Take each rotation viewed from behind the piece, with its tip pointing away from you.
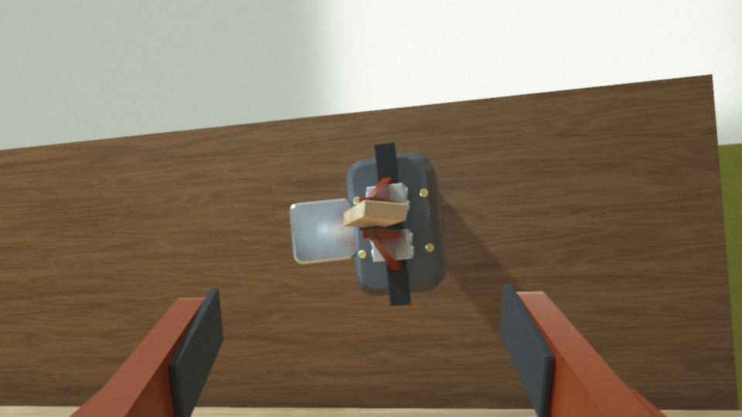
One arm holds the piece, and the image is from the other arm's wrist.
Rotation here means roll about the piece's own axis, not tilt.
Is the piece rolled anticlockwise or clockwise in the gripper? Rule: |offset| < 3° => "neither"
anticlockwise
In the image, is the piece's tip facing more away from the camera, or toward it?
toward
